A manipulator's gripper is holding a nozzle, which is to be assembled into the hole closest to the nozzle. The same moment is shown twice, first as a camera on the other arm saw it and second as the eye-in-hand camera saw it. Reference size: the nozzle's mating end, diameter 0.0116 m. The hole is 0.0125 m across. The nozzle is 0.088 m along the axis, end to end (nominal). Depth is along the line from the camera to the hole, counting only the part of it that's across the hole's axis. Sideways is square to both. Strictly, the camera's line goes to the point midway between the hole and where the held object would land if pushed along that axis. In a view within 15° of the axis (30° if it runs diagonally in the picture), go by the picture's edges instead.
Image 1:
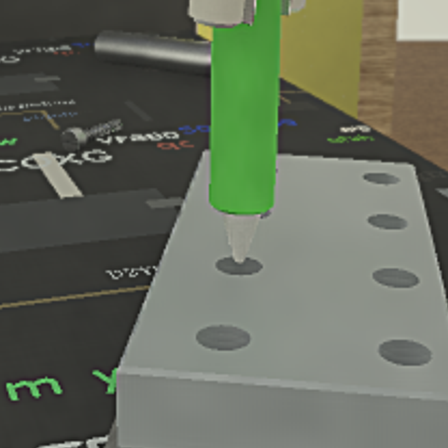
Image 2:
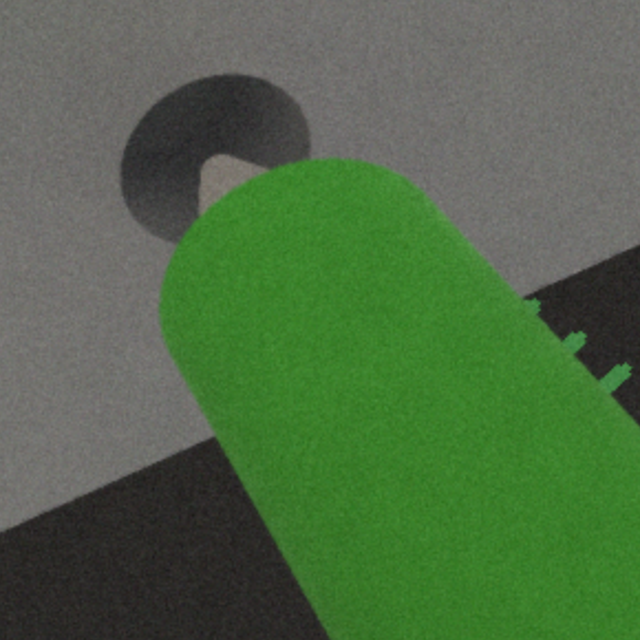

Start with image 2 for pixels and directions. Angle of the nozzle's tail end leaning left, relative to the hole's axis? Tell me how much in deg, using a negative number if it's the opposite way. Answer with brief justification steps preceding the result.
Tip at [218, 170]
30 mm back along its center line: [394, 414]
If it were straight, that would be at [401, 412]
The difference has a component of 7.0 px left
At about 20.22 px/mm, that's 7.0 / 20.22 = 0.3 mm
Its tail end leans asin(0.3 / 30) = 1° that way, so its tip points right
Answer: +1
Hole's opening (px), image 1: [238, 265]
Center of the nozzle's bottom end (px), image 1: [239, 260]
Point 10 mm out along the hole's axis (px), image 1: [240, 230]
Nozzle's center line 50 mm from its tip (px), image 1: [245, 72]
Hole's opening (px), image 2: [215, 162]
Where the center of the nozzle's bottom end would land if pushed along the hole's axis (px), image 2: [212, 162]
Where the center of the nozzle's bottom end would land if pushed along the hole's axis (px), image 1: [239, 265]
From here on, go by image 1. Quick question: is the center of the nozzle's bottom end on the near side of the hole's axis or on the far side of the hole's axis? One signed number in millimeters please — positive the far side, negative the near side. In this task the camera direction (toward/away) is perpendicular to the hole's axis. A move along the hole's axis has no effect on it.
+0.2
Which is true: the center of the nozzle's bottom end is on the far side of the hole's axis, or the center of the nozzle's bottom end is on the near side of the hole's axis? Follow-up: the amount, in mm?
Far side, 0.2 mm
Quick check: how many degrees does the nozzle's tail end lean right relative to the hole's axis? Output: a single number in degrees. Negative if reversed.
0
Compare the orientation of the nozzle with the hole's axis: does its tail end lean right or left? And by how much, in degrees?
0 degrees
